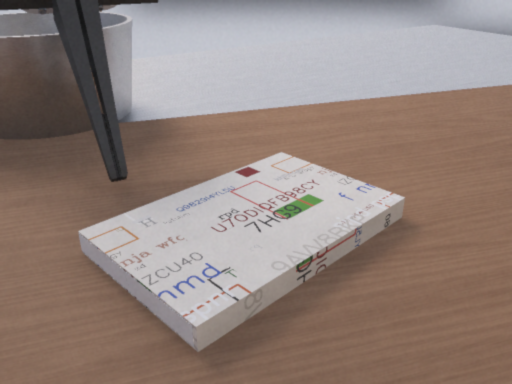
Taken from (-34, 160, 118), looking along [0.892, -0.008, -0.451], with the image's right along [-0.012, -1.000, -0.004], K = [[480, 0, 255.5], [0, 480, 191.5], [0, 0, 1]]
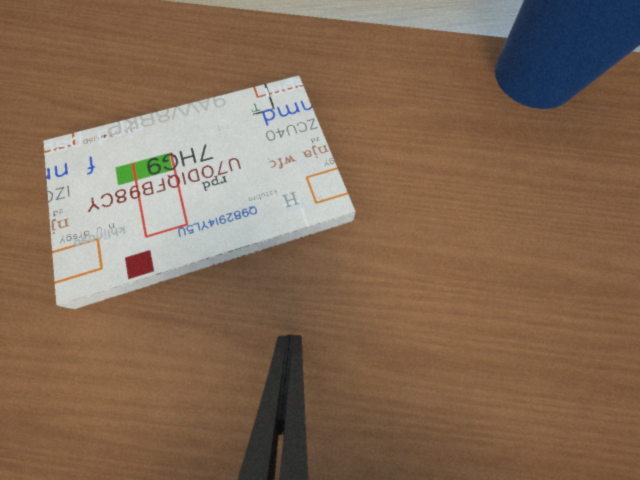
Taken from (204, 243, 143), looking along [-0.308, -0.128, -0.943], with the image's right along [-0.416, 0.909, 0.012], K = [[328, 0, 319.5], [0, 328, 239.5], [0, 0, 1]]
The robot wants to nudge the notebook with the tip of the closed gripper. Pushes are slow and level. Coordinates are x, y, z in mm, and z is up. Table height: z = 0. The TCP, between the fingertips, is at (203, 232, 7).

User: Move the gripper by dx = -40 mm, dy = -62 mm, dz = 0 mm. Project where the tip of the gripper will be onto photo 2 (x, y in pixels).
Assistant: (206, 199)

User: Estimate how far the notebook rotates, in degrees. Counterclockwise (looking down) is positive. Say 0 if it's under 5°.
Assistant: 0
